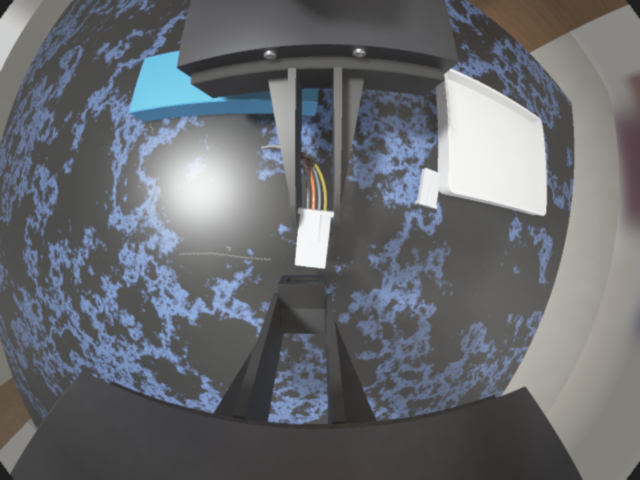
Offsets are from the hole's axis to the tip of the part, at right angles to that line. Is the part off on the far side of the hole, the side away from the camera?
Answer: Yes
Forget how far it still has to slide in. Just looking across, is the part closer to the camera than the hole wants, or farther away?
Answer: farther away
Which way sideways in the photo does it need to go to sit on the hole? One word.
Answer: left
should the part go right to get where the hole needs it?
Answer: no
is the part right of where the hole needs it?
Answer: yes
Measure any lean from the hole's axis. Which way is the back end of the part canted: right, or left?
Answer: It's canted right.
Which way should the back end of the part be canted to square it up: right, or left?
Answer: It should be canted left.
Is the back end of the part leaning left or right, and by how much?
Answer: Right, 6°
